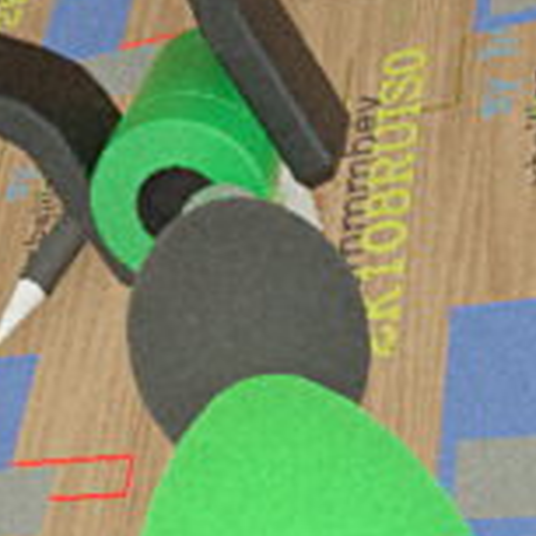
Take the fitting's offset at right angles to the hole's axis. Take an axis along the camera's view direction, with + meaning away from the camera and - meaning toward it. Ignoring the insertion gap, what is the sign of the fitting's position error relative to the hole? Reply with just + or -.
-
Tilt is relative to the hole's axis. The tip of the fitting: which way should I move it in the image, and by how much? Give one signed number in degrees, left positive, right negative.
-12°
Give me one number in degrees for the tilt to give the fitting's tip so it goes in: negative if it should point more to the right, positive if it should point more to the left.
-12°
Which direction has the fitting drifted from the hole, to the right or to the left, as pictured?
It has drifted to the right.
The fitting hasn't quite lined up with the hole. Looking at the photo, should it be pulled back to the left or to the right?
It should be pulled back to the left.
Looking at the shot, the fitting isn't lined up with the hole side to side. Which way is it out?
Right
